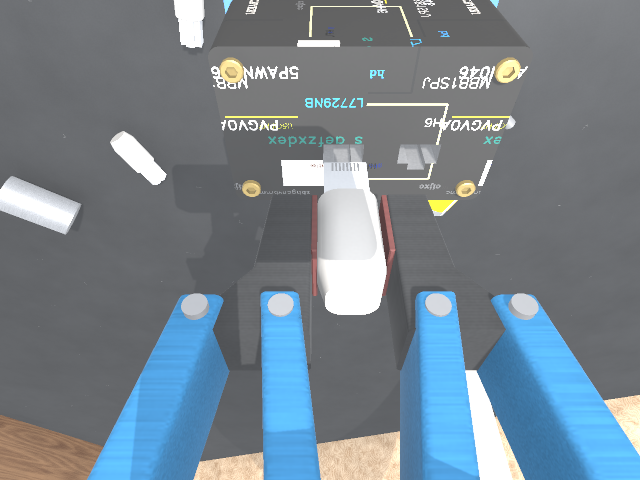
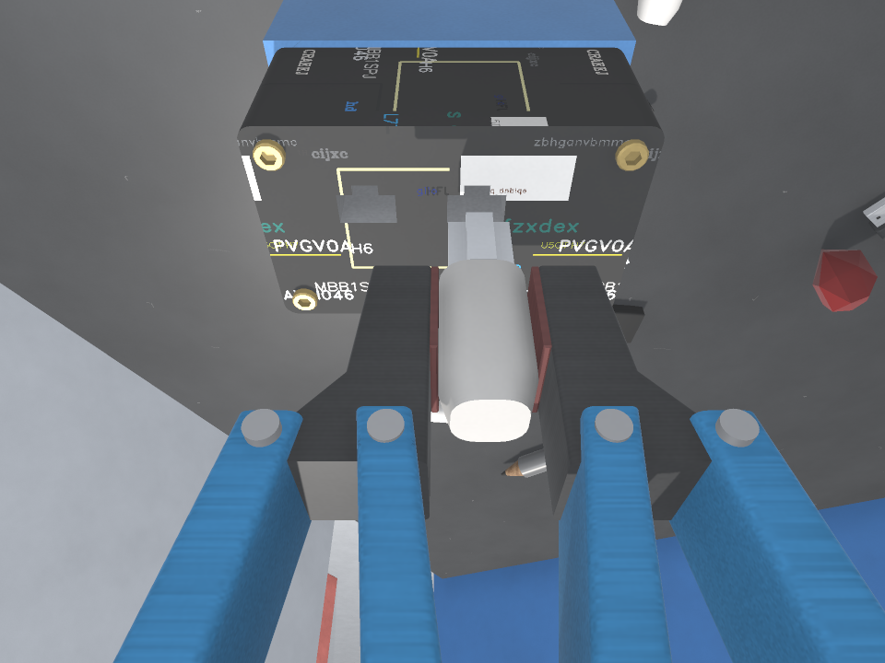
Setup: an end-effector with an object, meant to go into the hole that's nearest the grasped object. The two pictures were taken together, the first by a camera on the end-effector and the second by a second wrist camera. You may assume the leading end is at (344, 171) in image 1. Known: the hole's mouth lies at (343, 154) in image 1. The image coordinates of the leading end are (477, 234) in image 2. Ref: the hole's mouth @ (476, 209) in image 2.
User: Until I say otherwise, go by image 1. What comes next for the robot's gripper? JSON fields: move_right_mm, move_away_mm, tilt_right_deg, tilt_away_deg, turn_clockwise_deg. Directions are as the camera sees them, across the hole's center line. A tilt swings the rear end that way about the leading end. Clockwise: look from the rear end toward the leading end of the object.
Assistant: {"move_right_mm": 0.0, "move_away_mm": 0.0, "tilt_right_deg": 0, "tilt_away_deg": 0, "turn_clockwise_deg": 0}
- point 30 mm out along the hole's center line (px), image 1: (348, 227)
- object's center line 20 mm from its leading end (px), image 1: (347, 222)
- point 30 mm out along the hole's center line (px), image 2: (483, 315)
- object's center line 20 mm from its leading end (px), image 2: (482, 308)
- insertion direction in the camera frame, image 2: [0.00, -0.74, 0.67]
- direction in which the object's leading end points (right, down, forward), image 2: [0.00, -0.74, 0.67]
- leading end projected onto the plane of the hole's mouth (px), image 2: (476, 209)
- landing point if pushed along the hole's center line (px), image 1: (343, 154)
